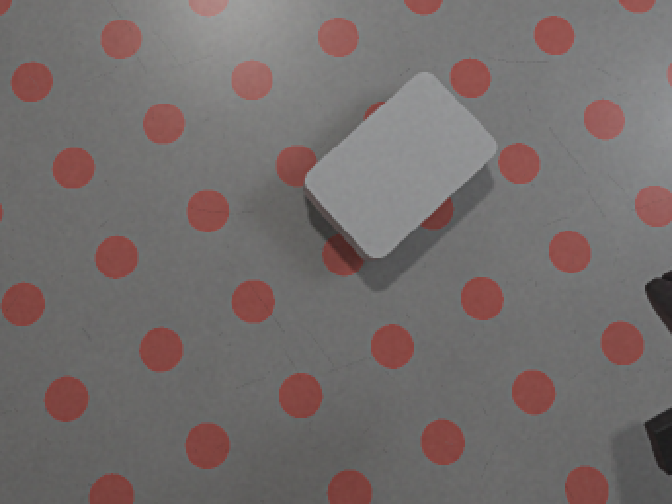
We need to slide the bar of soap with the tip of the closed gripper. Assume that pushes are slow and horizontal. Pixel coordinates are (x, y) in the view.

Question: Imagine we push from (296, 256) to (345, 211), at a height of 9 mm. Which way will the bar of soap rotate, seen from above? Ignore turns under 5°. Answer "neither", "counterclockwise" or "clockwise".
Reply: neither
